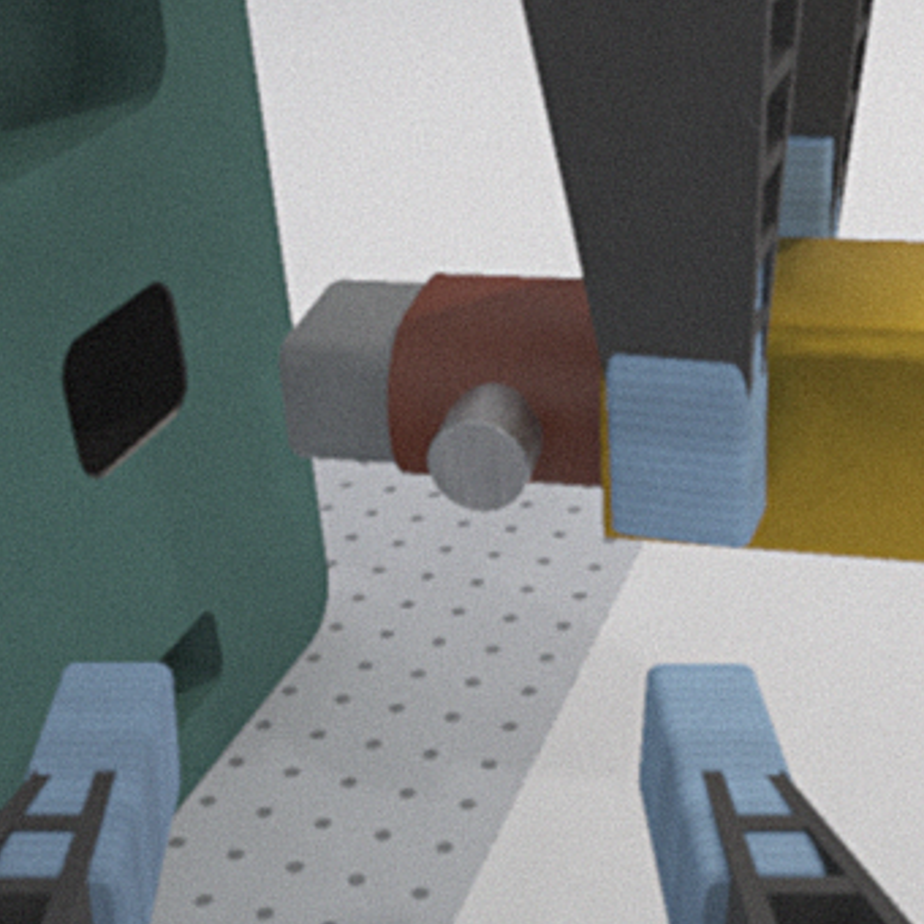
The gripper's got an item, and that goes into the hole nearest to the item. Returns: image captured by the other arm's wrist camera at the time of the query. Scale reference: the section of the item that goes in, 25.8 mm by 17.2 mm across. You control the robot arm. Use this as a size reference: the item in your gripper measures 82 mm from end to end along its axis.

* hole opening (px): (128, 378)
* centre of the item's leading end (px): (313, 365)
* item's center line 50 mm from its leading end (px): (684, 385)
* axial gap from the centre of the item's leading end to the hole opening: 30.7 mm
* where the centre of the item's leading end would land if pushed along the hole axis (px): (123, 348)
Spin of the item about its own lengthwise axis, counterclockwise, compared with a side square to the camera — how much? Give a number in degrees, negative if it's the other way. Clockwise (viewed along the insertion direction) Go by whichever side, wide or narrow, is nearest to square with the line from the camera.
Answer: +26
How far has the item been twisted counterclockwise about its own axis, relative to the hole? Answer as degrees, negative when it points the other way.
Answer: 0
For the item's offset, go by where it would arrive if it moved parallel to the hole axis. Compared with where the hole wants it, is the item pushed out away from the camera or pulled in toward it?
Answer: Pulled in
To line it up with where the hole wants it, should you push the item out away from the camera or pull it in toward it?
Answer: Push out
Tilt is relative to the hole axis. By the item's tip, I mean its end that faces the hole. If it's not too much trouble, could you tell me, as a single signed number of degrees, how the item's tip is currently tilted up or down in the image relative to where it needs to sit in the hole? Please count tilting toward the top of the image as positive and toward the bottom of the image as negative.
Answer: -2°
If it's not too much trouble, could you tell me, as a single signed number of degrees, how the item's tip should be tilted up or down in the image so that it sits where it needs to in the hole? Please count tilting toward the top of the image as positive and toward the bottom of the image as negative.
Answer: +2°
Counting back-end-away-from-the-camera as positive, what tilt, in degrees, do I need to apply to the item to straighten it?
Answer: -7 degrees
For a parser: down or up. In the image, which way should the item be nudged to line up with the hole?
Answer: down
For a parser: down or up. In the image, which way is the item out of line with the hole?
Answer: up
